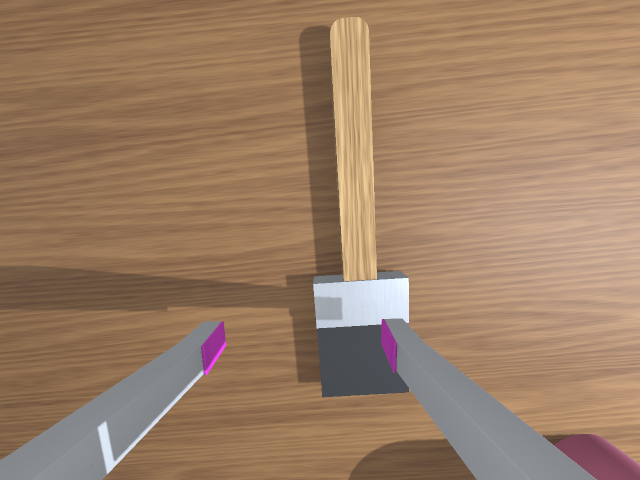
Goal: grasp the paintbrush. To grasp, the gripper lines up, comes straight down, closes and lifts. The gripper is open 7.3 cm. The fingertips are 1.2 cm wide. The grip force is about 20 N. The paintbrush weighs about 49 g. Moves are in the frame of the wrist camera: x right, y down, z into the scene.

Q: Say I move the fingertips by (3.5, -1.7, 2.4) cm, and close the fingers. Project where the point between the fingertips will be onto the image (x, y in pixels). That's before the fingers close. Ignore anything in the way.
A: (367, 285)

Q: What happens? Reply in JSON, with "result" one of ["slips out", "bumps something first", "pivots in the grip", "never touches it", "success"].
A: {"result": "success"}
